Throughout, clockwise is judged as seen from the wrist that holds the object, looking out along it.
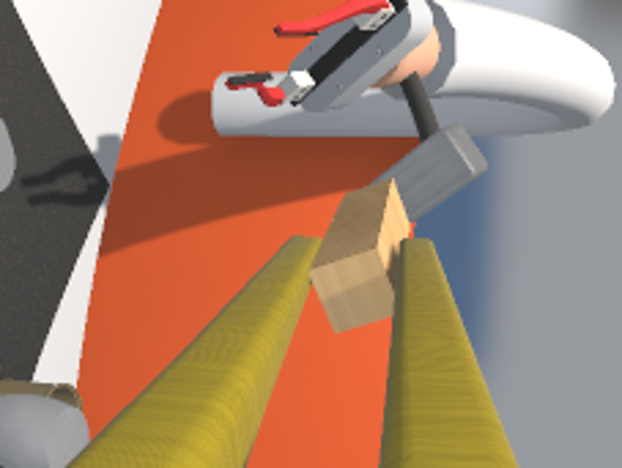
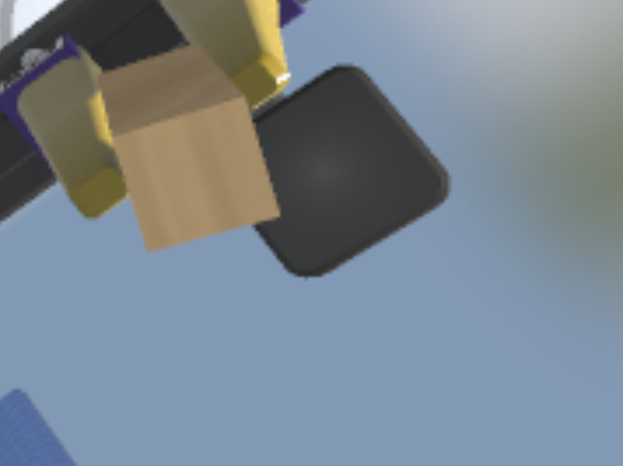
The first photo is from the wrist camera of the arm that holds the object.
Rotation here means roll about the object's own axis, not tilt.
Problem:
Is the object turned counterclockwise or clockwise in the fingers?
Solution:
Counterclockwise
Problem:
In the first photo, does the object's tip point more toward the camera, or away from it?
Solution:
Away
